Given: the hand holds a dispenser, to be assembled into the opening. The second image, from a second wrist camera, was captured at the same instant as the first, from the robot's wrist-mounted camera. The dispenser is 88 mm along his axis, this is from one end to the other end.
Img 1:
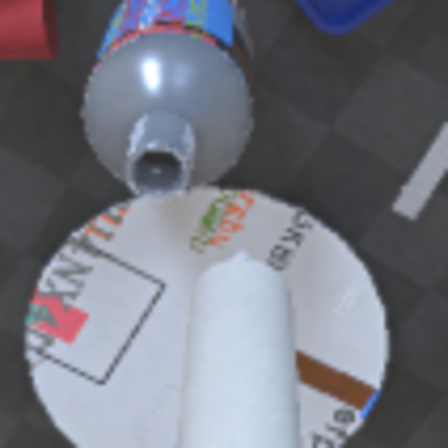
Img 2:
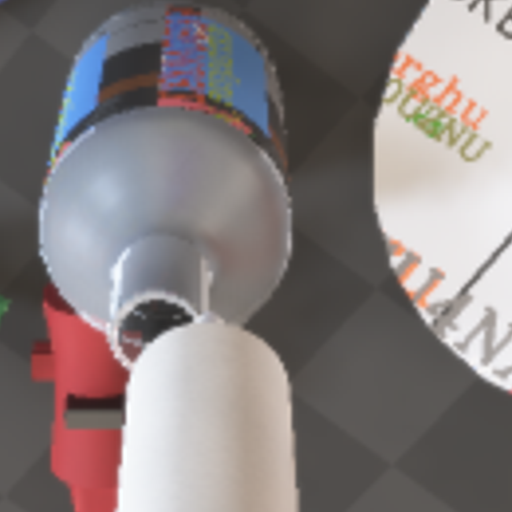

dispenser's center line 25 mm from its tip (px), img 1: (240, 318)
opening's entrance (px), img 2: (157, 335)
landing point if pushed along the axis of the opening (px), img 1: (241, 197)
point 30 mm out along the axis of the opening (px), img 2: (150, 442)
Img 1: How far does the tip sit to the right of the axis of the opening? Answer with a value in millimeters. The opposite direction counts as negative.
19
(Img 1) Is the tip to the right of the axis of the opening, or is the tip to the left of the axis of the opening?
right
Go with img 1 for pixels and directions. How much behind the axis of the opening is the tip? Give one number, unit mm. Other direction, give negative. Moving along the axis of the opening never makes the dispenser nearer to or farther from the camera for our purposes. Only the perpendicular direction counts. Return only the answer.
4
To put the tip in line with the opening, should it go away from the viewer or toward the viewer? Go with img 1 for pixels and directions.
toward
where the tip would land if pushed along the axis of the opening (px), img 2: (210, 225)
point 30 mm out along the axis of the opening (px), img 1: (147, 233)
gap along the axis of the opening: 29 mm
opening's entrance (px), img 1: (157, 174)
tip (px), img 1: (241, 256)
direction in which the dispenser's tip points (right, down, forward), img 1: [0.05, -0.34, 0.94]
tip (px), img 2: (209, 317)
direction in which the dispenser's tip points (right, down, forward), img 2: [0.05, -0.34, 0.94]
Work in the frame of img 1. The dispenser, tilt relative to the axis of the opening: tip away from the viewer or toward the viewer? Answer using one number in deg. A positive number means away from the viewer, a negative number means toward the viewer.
0
